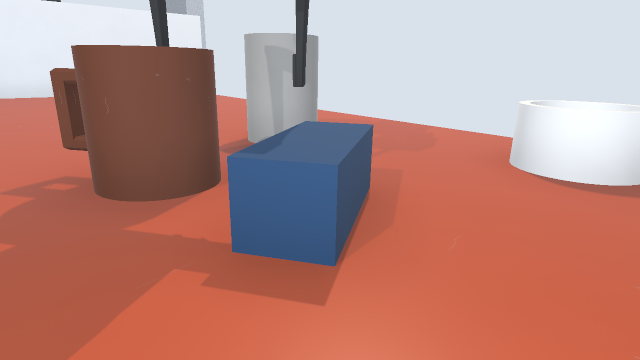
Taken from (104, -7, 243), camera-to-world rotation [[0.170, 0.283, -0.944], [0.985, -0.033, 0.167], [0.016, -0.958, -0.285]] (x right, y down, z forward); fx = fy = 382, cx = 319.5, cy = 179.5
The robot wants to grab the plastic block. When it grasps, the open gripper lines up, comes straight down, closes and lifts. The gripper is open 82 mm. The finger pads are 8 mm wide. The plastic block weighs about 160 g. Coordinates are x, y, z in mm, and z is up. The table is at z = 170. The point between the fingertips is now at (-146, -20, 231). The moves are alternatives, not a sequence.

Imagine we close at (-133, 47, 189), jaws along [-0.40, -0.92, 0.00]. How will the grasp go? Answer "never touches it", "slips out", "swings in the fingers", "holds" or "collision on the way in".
never touches it

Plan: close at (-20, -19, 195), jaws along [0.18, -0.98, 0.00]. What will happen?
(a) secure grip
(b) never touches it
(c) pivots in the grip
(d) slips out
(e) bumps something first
e

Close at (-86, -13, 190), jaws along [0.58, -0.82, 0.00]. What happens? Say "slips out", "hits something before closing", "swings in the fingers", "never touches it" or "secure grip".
hits something before closing

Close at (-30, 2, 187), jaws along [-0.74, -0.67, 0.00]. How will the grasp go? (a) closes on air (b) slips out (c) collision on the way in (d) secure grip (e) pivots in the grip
b

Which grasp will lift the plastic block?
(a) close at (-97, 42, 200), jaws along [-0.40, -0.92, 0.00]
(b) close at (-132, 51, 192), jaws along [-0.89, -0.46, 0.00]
(a)

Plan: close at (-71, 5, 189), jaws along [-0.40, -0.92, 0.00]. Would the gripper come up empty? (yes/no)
no

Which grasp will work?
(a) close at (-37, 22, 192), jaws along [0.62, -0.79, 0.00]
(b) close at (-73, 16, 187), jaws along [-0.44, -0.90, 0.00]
(b)

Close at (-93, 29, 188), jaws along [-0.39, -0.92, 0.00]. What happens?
It's held firmly, and lifts cleanly.

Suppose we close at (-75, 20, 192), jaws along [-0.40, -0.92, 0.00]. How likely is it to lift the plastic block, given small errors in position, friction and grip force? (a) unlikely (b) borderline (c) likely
c

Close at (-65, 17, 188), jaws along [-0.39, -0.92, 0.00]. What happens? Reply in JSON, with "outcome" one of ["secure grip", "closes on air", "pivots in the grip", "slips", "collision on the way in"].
{"outcome": "secure grip"}
